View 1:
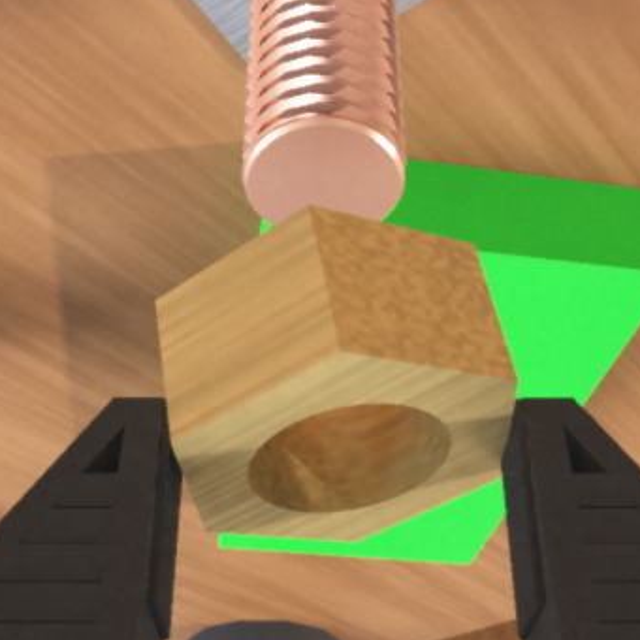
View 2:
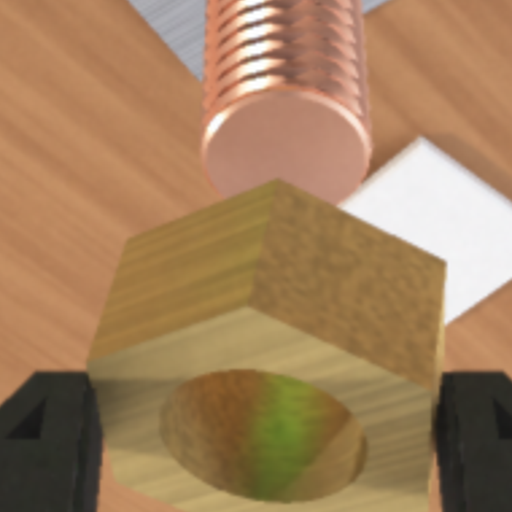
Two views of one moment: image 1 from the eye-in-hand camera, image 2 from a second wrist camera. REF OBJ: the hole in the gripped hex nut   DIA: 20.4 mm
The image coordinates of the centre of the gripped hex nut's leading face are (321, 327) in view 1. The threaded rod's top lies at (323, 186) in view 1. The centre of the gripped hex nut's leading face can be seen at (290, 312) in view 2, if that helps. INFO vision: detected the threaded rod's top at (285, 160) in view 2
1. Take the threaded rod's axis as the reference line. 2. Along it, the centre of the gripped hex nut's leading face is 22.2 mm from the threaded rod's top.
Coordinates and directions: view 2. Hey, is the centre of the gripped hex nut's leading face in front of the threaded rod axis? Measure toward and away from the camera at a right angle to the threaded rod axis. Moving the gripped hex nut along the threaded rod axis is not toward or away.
no
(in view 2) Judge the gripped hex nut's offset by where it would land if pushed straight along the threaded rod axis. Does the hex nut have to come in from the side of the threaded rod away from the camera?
Yes
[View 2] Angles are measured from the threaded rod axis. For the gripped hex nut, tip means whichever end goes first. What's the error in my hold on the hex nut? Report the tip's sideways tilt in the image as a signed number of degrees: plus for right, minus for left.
9.5°
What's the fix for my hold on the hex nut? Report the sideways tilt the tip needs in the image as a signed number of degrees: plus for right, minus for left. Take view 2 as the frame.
-9.5°
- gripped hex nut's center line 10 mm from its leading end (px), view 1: (337, 404)
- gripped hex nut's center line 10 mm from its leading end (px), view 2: (274, 384)
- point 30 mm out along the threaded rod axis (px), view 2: (287, 360)
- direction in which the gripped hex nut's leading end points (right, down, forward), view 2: [0.17, -0.75, 0.64]
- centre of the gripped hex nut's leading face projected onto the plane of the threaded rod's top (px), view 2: (288, 169)
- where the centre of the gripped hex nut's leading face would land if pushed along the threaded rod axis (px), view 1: (321, 177)
